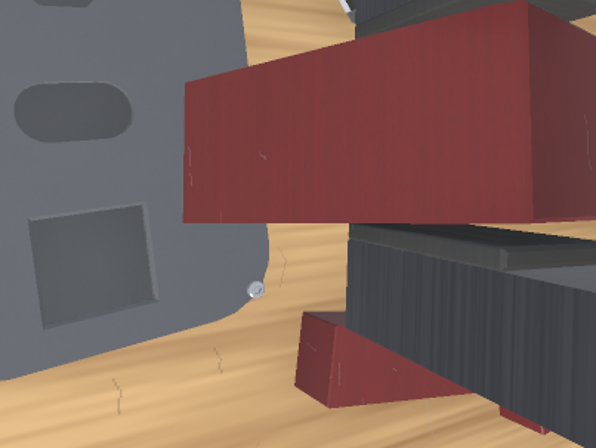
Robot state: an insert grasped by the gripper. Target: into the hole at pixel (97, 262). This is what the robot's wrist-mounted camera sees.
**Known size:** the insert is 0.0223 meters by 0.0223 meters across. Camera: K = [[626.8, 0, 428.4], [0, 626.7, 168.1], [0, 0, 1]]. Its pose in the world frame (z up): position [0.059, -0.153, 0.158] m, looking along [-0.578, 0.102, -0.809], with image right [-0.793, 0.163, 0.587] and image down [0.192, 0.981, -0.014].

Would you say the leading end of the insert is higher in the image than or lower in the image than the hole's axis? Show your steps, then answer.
Tip at (242, 156), hole at (97, 262)
Gap along the axis ≈ 52.4 mm
Pushed straight in, it lands at (145, 165)
Its miss has a component of 101.2 px up in the image
Scale that way ≈ 4.39 px/mm
Offset = 101.2 / 4.39 = 23.1 mm
So: higher
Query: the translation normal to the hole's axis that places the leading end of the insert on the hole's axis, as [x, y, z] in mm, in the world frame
[14.2, 19.4, 1.2]
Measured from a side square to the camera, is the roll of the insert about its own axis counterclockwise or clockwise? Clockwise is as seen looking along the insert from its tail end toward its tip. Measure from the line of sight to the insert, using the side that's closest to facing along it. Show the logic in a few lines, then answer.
Across its tip, its midline runs from (241, 218) to (242, 95)
Square to the camera, that would run from (249, 217) to (234, 95)
So it's rolled about 9° clockwise
So: clockwise
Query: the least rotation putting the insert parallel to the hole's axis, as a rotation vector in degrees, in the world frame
[0, 10, 0]
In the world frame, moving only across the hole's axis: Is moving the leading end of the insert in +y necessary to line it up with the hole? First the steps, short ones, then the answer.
Move down in the image ≈ 23.1 mm, along [0.33, 0.94, 0.02]
Move away from the camera ≈ -7.0 mm, along [-0.94, 0.33, -0.09]
y: 23.1 × 0.94 + -7.0 × 0.33 = 19.4 mm
So: yes
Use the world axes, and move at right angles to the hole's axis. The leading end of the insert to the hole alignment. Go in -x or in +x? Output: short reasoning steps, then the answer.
Move down in the image ≈ 23.1 mm, along [0.33, 0.94, 0.02]
Move away from the camera ≈ -7.0 mm, along [-0.94, 0.33, -0.09]
x: 23.1 × 0.33 + -7.0 × -0.94 = 14.2 mm
So: +x
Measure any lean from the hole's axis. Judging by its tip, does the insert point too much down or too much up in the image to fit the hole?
down
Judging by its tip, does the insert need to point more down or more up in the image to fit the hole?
up
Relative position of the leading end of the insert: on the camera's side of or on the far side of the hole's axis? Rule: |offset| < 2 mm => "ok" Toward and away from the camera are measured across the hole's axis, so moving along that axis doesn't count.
far side
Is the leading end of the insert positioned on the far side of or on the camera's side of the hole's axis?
far side
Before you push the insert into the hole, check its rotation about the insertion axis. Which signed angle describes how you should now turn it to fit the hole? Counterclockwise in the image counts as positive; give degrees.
+9°
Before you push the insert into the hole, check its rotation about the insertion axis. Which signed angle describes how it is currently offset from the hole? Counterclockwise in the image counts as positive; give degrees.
-9°
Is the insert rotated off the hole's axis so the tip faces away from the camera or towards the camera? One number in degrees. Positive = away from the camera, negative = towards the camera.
-10
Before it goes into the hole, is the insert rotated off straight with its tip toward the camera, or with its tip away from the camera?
It's rotated with its tip toward the camera.
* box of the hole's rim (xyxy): [32, 204, 155, 325]
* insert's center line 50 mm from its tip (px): (484, 130)
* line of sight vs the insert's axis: 35°
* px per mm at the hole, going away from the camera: 4.9
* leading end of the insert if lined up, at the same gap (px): (183, 290)
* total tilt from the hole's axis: 11°
